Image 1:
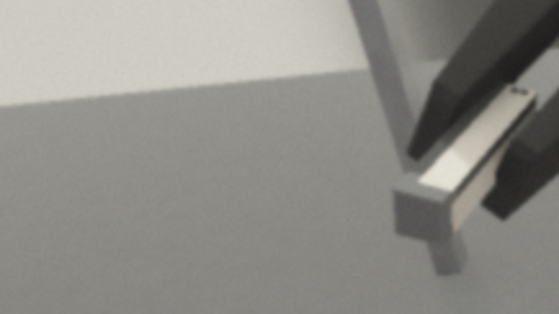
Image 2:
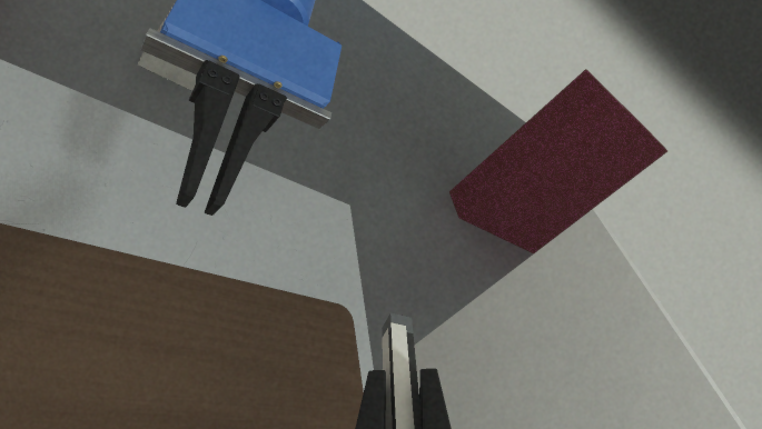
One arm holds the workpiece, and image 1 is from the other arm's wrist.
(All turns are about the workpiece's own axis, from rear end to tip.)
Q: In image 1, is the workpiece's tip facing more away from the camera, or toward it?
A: toward
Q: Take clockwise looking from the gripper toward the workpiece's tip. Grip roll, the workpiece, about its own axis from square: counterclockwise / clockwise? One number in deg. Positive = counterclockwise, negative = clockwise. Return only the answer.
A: -23
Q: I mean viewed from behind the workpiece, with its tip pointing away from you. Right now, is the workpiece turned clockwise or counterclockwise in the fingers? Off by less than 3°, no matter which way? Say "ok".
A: clockwise
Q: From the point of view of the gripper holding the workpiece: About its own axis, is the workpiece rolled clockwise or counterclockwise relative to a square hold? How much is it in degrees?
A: 23° clockwise
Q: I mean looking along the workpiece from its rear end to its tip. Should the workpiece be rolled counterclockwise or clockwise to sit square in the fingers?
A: counterclockwise
